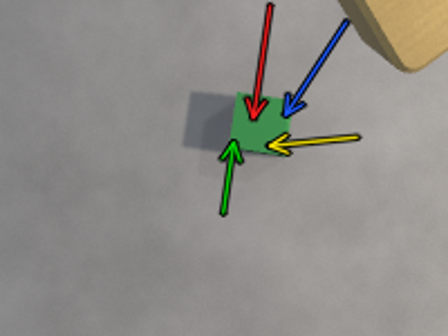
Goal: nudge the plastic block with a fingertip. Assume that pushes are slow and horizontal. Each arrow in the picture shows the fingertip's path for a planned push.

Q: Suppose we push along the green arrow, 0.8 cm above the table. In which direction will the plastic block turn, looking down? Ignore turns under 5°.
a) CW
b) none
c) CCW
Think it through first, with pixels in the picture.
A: The push goes from (223, 213) to (233, 142).
In the picture, it goes mostly up.
The center of mass is at (261, 125).
The push's line passes left of the center of mass.
Pushing up, left of the center of mass, turns it clockwise.
Answer: a
